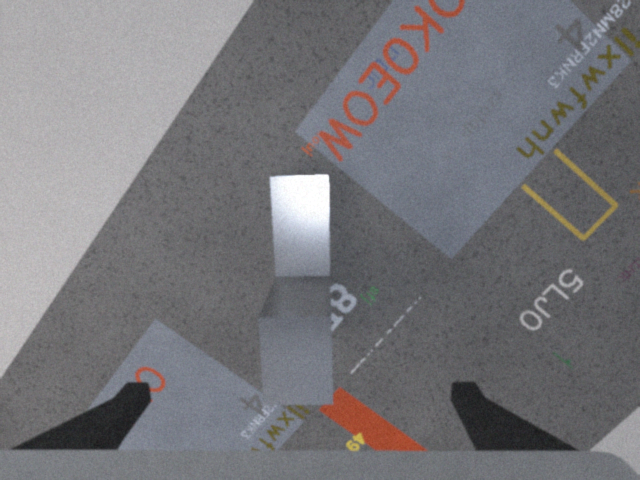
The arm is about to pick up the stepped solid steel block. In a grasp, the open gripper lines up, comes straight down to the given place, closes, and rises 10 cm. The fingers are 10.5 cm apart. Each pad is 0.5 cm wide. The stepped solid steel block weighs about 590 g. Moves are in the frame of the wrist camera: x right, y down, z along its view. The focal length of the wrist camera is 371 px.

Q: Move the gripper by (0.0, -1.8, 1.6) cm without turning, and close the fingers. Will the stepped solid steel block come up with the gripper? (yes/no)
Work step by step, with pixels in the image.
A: Open fingertips: (168, 328) and (435, 327)
Their height above the table: 5.3 cm
Way in: clear.
The fingers overlap it by 0.8 cm from their tips.
Width at the pads: 2.6 cm
Once gripped, the pads press on it head-on.
Weight: about 590 g
Center of mass: (301, 304), 0.1 cm horizontally from the middle of where it's gripped
The pads can hold that.
Answer: yes
